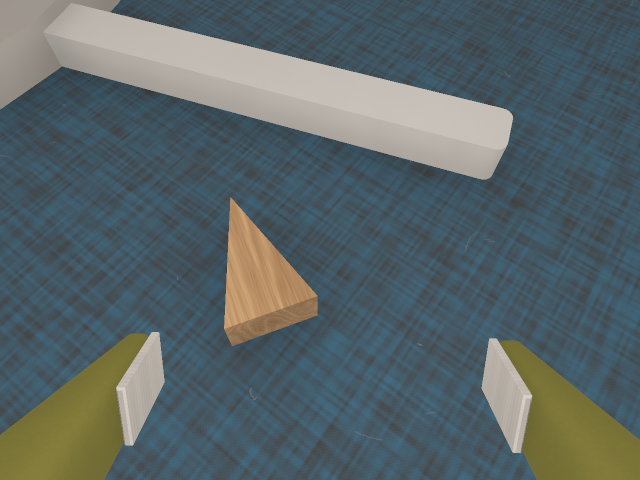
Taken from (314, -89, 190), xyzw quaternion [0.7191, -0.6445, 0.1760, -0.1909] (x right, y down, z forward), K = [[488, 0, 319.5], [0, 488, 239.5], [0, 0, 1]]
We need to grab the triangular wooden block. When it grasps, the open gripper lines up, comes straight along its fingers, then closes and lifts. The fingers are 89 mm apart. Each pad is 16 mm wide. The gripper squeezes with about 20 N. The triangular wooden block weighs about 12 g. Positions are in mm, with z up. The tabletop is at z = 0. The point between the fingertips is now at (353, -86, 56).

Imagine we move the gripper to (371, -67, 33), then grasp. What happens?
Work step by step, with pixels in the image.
Open fingertips: (140, 317) and (403, 322)
Their height above the table: 33 mm
Way in: clear.
Between the pads: nothing. They close 11 mm short of it.
Answer: The fingers miss it, and close on air.

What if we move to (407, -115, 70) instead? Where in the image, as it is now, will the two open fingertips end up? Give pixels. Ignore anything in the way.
(291, 178) and (583, 184)

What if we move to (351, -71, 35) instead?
(130, 376) and (414, 382)

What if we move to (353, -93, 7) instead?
(217, 399) and (462, 404)

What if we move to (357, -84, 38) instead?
(174, 358) and (459, 364)
